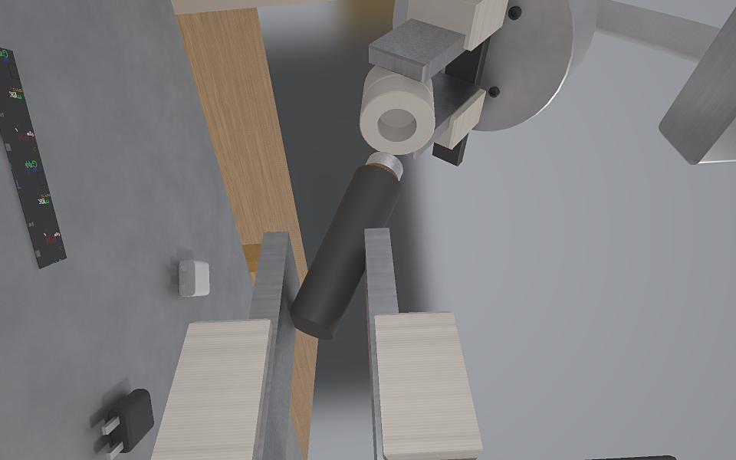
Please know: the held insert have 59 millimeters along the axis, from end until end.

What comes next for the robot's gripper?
Swing the held insert's rear end 17 degrees right and 7 degrees closer to the camera, pivoting on its tip. Move the held insert 3.2 mm right and 5.2 mm closer to the camera. Then slide it straight in.
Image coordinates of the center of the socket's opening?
[396, 125]
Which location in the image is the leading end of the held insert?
[385, 164]
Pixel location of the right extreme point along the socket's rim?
[416, 126]
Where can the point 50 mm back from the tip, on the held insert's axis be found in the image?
[324, 296]
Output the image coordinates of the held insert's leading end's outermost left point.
[369, 160]
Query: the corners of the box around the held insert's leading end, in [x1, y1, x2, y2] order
[369, 151, 402, 177]
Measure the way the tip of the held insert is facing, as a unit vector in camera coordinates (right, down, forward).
[0.35, -0.78, 0.51]
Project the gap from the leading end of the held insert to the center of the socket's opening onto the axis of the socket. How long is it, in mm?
14.3 mm
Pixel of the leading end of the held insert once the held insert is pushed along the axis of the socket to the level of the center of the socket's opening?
[387, 138]
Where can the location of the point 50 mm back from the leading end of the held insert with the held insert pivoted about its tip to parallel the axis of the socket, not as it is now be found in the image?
[379, 296]
